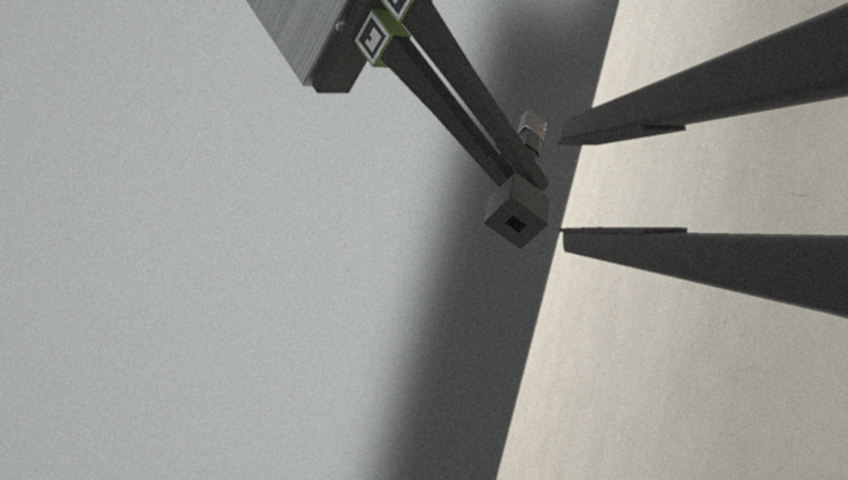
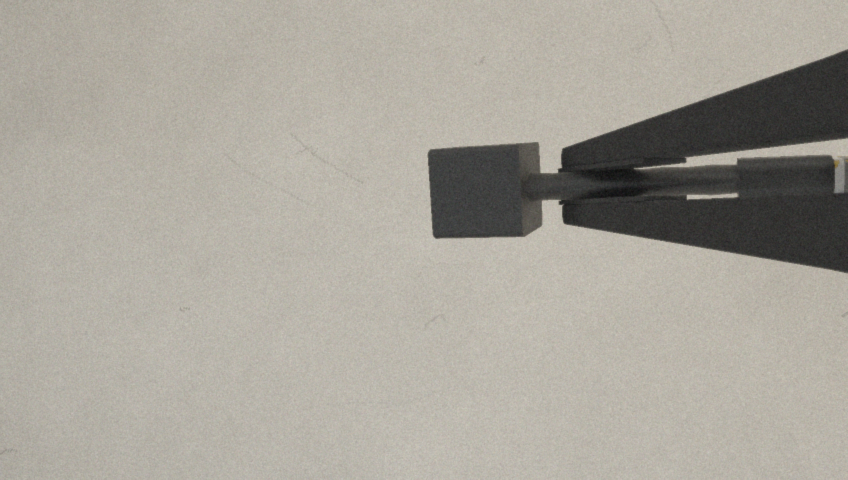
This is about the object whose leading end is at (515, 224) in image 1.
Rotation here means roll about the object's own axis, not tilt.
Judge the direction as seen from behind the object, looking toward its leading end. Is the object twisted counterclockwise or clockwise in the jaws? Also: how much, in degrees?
6 degrees counterclockwise
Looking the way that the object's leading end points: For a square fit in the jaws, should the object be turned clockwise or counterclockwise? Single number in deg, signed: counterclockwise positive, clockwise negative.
-6
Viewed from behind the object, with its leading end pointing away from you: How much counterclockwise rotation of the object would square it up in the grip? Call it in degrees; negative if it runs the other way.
-6
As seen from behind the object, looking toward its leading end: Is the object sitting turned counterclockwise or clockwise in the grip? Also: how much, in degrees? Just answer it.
6 degrees counterclockwise
